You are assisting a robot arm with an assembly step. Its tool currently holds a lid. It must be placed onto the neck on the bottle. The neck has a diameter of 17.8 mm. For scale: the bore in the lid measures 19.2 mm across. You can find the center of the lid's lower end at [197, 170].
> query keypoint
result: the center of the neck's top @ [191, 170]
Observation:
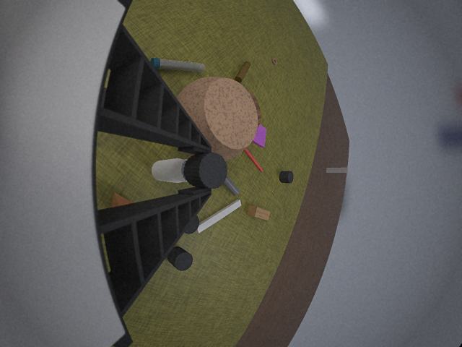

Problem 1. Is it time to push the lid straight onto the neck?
Yes. It's lined up and straight, so slide it straight on.

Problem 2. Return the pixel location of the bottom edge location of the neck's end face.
[191, 182]

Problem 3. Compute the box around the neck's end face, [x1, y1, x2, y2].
[181, 158, 201, 182]

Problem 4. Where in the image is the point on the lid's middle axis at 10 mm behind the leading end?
[205, 170]

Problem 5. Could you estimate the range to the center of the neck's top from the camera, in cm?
13.7 cm

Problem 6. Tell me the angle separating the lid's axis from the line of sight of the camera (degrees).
33

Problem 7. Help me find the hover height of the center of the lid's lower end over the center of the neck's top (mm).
7.8

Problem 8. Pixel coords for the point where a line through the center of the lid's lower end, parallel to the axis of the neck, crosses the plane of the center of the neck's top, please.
[191, 170]
